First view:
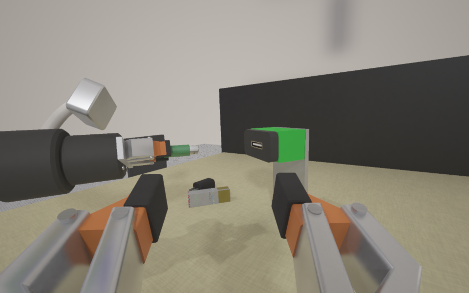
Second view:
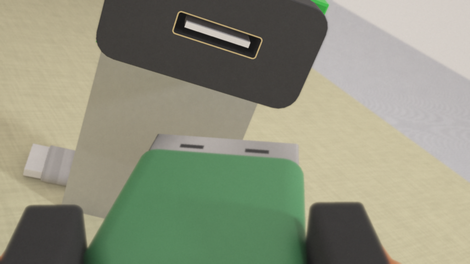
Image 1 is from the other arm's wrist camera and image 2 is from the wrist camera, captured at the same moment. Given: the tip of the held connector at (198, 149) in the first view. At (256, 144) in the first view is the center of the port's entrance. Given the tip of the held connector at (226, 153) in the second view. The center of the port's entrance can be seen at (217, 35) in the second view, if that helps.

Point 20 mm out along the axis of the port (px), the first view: (245, 145)
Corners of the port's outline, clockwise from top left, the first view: (251, 141), (262, 143), (262, 148), (251, 146)
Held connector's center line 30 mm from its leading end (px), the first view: (175, 151)
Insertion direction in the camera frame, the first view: [0.92, -0.09, 0.39]
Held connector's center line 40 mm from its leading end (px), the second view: (198, 261)
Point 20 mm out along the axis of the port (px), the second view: (219, 53)
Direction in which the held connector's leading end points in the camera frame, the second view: [0.10, -0.40, 0.91]
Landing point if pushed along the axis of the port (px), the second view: (215, 32)
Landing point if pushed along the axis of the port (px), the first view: (256, 144)

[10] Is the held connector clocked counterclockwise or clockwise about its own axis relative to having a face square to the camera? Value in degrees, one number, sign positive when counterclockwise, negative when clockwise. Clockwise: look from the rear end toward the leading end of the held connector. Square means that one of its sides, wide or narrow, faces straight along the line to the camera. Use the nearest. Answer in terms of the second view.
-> 11.6

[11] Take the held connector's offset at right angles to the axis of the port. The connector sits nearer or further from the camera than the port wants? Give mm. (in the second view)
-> Nearer, 1.3 mm.

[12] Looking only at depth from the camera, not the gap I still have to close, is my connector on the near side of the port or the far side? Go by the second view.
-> It's on the near side.

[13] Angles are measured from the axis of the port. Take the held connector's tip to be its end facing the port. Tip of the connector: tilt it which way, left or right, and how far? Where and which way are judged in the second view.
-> 9.0° to the left

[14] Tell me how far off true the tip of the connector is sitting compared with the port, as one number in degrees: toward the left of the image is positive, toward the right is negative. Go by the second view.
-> -9.0°

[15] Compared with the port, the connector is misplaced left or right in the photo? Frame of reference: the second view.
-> Left

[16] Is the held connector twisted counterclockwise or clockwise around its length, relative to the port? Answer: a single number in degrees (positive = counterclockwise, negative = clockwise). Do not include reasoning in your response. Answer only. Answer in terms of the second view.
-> 18.0

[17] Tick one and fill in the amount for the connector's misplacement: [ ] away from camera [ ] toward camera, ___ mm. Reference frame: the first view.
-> Away from camera, 1.2 mm

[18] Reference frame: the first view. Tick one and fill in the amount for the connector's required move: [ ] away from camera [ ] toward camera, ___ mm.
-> Toward camera, 1.2 mm

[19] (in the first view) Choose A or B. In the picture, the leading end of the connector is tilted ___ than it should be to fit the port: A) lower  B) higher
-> A
